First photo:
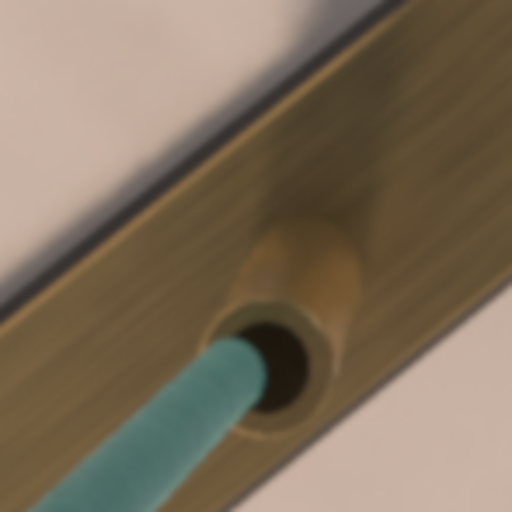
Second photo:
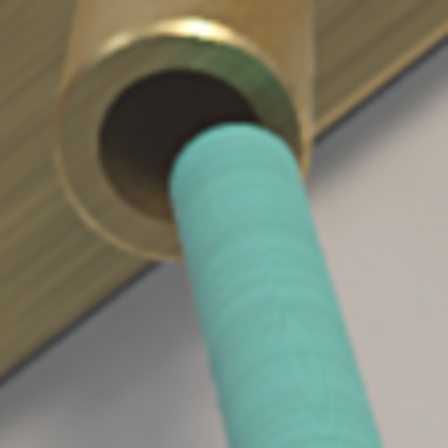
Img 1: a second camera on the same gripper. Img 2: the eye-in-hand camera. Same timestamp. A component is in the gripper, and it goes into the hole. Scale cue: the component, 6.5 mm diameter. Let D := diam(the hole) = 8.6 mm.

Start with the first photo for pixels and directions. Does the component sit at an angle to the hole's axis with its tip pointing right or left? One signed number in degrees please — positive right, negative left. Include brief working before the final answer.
Tip at (231, 373)
30 mm back along its center line: (141, 463)
If it were straight, that would be at (187, 464)
The difference has a component of 46.7 px left
At about 12.42 px/mm, that's 46.7 / 12.42 = 3.8 mm
Its rear end leans asin(3.8 / 30) = 7° that way, so its tip points right
Answer: 7
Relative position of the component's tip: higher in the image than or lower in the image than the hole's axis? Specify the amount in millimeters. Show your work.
Tip at (231, 373), hole at (266, 367)
Gap along the axis ≈ 4.0 mm
Pushed straight in, it lands at (236, 363)
Its miss has a component of 4.1 px up in the image
Scale that way ≈ 10.86 px/mm
Offset = 4.1 / 10.86 = 0.4 mm
Answer: higher, 0.4 mm
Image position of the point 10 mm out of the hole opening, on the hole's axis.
(254, 393)
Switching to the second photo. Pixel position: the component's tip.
(234, 182)
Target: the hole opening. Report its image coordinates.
(181, 146)
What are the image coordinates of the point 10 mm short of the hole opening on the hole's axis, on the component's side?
(173, 222)
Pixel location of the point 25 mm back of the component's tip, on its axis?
(290, 393)
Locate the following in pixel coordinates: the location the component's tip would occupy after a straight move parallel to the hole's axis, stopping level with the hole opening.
(236, 152)
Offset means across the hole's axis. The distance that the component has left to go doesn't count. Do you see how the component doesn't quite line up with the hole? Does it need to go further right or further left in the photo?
It needs to go further left.
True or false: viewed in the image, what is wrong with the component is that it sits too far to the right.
True
